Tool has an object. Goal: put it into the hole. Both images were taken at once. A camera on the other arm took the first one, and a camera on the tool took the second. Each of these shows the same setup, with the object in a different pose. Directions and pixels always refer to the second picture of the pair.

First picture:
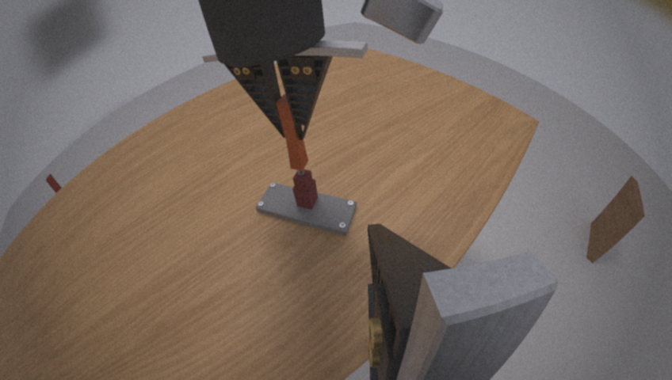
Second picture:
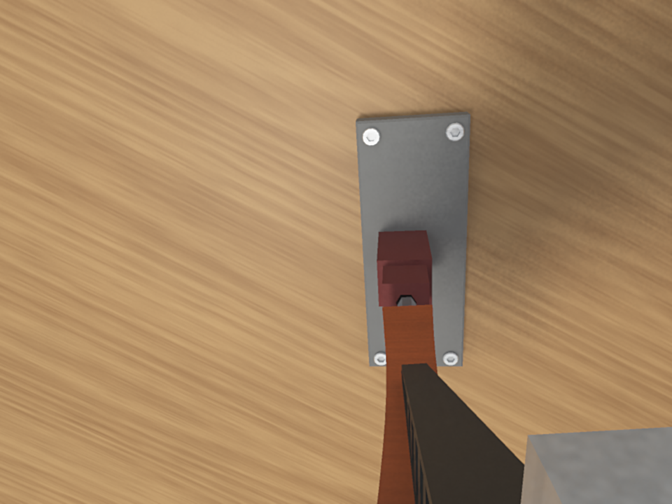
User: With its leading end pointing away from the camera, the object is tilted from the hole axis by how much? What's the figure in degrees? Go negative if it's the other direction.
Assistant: 0
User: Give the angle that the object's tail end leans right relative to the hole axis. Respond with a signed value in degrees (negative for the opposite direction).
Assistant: 0
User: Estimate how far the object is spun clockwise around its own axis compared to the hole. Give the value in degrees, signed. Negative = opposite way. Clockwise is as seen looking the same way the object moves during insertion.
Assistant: -2

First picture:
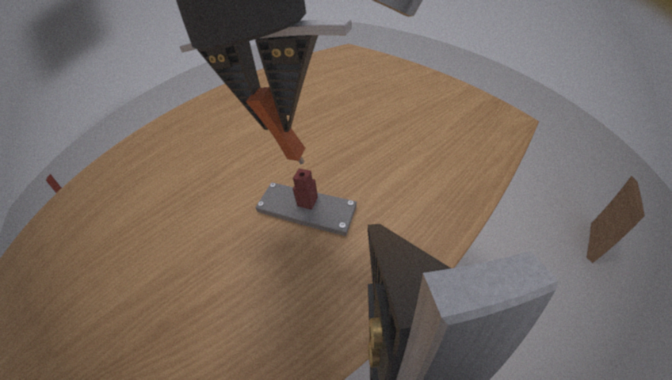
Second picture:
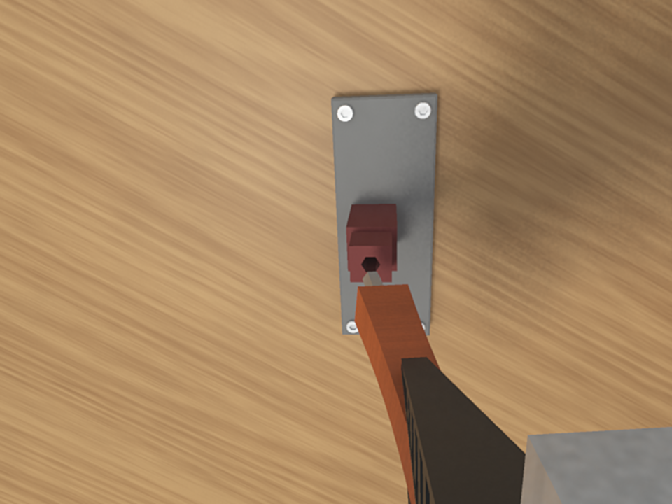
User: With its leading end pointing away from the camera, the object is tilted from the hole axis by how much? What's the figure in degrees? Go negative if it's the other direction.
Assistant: -9
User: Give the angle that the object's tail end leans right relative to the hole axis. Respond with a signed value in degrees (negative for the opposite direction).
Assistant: 15
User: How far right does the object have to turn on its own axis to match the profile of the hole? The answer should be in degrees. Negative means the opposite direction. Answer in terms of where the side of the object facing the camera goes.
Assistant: -5

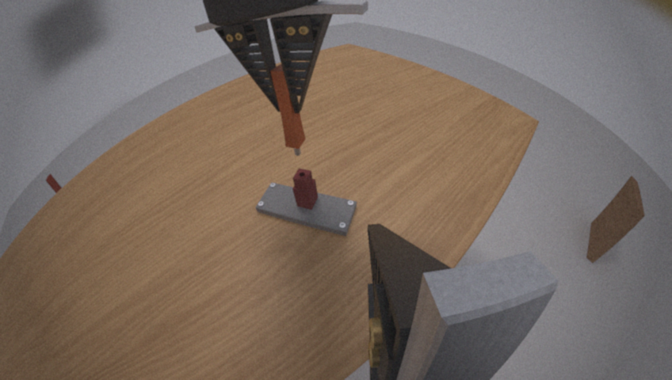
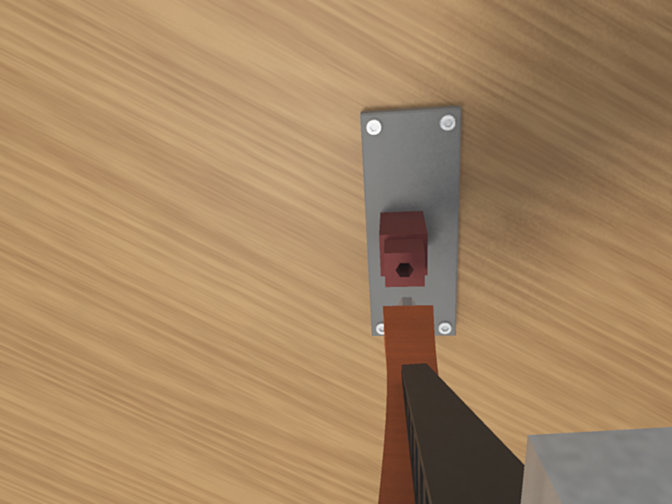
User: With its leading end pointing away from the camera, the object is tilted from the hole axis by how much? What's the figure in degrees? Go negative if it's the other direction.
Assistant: 0
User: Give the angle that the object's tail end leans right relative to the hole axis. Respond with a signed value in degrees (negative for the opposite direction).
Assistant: 0
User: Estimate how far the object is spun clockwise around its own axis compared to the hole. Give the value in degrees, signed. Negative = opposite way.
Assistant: 0

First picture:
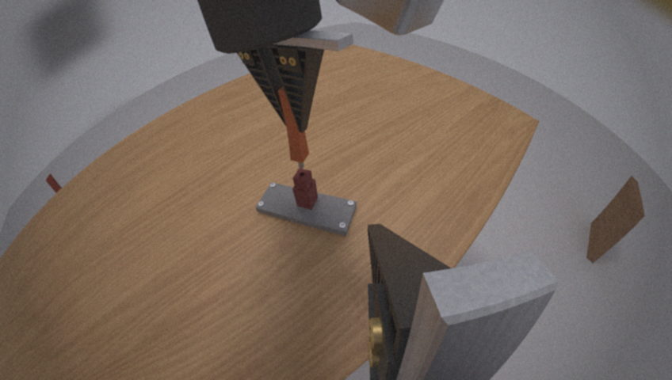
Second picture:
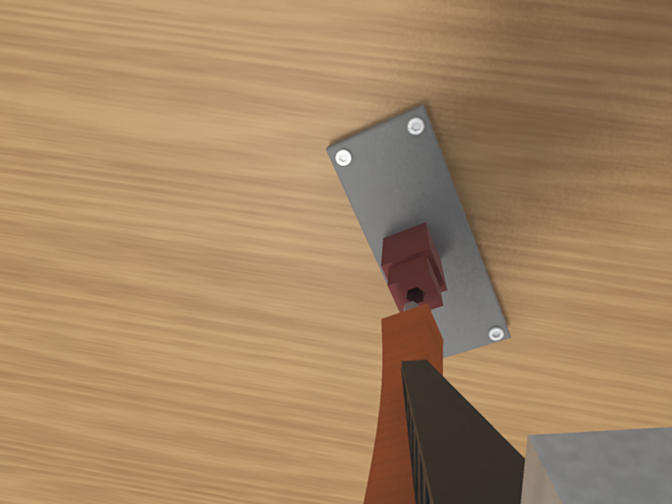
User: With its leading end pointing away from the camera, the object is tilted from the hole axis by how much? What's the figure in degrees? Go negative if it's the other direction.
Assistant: 1
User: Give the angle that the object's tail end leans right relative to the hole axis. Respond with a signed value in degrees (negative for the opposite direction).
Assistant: -1
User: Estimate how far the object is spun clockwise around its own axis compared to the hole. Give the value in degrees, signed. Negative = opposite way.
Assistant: 0

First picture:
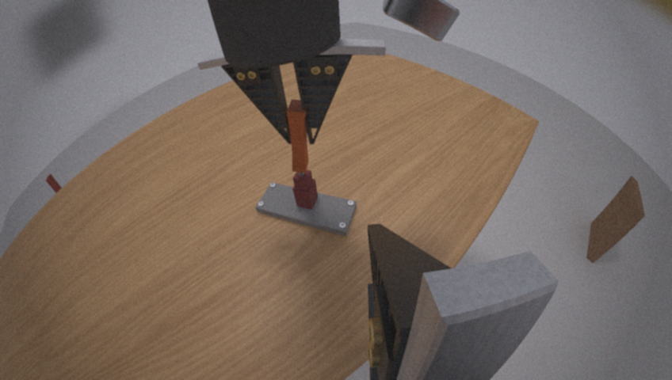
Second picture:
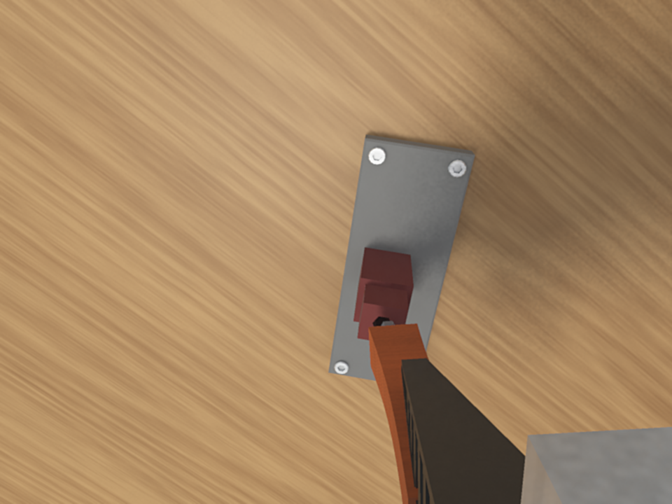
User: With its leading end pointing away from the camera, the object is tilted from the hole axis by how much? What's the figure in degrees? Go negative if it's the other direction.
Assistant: 9
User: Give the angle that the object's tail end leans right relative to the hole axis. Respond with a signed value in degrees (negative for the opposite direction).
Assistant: 7
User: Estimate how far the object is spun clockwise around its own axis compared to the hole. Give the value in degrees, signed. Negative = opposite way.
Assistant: -12

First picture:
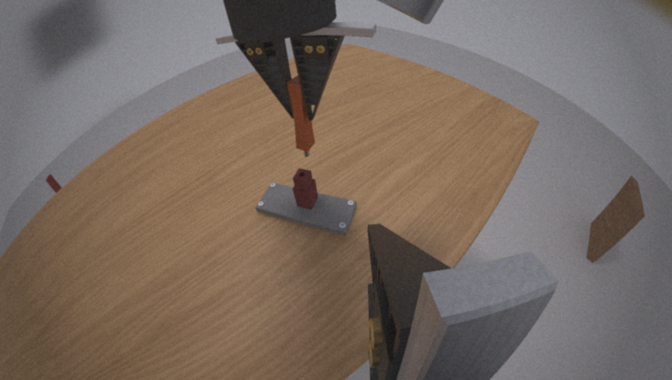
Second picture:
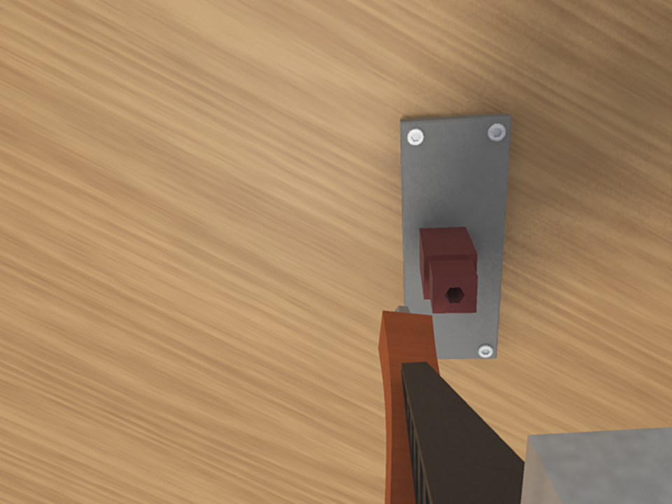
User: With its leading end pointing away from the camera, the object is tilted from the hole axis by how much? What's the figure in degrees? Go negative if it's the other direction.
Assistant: 3
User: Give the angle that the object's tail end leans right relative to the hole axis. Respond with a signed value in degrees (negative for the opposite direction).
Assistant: 2
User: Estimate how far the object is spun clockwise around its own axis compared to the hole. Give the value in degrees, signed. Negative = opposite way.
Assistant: 8
